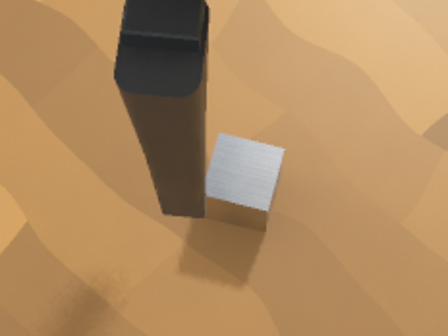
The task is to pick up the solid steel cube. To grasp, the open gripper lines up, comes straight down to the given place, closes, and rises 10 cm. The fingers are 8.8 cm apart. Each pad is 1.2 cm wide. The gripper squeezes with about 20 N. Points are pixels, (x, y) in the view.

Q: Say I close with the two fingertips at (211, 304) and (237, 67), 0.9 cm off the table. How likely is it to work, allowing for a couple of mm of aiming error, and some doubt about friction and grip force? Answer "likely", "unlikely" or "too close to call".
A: likely
